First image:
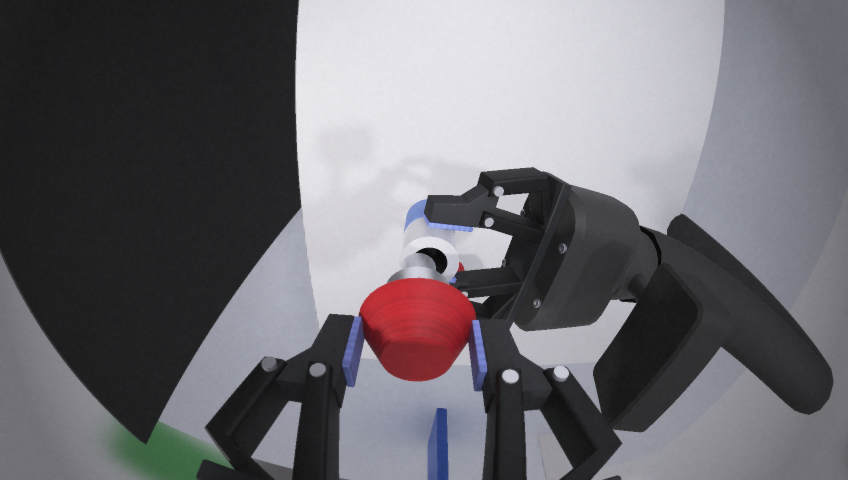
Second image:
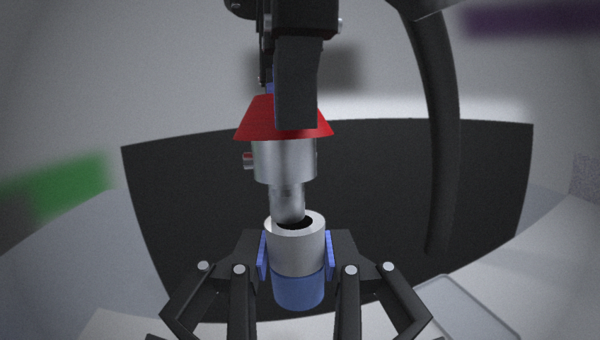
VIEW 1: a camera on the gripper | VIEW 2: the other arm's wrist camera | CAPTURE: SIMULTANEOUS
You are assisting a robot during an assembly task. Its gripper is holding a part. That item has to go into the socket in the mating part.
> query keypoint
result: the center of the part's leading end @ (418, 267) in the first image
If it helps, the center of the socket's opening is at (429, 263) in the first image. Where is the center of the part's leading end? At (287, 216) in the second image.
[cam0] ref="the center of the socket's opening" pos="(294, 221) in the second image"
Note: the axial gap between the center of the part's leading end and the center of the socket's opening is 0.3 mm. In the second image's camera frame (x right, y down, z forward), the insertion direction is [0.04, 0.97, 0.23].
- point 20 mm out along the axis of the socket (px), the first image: (429, 291)
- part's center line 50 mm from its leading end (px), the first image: (416, 353)
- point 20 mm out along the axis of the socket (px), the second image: (292, 177)
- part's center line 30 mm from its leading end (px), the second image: (284, 151)
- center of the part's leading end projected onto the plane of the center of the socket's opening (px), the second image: (287, 217)
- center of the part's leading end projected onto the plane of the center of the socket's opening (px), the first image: (418, 266)

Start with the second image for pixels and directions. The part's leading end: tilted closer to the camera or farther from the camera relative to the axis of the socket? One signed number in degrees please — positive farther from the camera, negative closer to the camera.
1

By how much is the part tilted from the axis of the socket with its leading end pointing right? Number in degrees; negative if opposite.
0

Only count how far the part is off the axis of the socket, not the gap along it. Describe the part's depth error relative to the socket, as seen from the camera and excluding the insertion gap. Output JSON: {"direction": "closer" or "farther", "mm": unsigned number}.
{"direction": "farther", "mm": 4.6}

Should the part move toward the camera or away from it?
toward
